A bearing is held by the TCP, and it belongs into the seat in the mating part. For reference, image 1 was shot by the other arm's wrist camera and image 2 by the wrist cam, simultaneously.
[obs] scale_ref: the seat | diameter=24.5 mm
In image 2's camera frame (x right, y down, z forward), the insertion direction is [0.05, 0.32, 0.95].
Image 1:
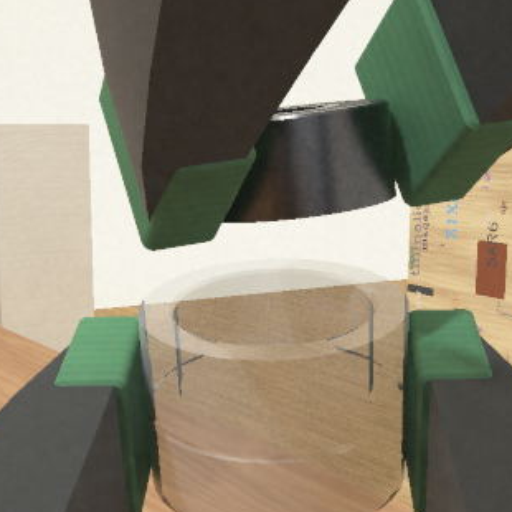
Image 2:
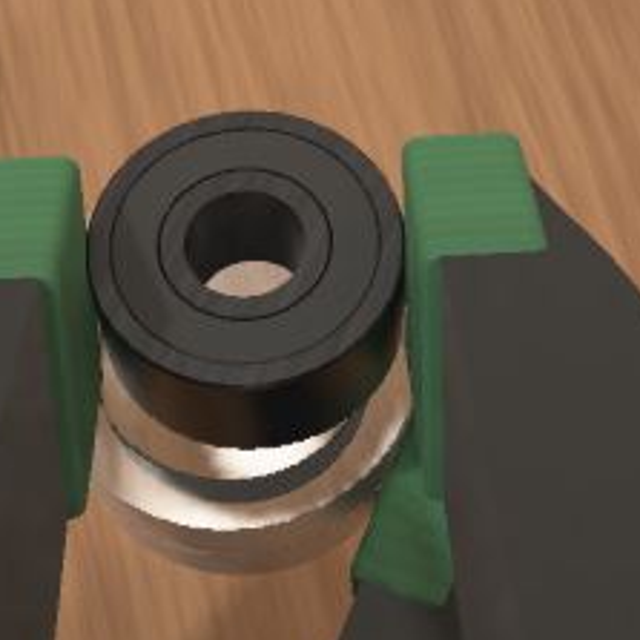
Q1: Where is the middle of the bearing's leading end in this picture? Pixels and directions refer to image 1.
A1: [295, 204]
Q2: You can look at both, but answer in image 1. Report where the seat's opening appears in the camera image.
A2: [273, 303]
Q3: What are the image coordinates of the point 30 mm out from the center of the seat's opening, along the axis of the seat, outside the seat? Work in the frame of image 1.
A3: [264, 52]
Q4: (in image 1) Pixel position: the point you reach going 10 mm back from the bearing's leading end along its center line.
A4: [286, 117]
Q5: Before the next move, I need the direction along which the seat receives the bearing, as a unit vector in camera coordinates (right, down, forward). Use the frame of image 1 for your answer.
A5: [0.04, 0.91, 0.42]
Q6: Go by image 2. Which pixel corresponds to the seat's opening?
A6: [229, 335]
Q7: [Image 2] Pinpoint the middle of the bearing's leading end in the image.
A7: [252, 311]
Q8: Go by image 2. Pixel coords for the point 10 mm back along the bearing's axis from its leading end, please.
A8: [245, 248]
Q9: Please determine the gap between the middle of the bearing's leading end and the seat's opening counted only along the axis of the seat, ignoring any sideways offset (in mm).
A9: 12.7
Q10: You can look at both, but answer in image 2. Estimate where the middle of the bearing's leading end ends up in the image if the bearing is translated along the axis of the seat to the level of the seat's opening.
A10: [259, 355]
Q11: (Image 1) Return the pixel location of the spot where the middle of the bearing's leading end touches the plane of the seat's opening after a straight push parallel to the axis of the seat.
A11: [297, 305]
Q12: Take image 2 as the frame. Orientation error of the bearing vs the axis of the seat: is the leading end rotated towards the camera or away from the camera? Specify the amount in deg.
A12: 11 deg towards
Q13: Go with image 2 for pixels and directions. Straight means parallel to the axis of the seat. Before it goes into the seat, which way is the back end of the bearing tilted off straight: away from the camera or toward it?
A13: The back end is tilted 11° away from the camera.
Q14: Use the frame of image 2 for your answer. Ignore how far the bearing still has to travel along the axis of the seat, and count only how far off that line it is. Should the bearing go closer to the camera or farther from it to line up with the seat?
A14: Farther
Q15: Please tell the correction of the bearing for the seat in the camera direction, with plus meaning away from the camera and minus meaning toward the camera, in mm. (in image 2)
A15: +2.2 mm
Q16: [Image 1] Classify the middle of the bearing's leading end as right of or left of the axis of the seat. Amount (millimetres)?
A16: 3.0 mm right
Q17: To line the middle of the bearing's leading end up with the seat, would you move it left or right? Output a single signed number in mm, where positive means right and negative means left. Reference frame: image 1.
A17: -3.0
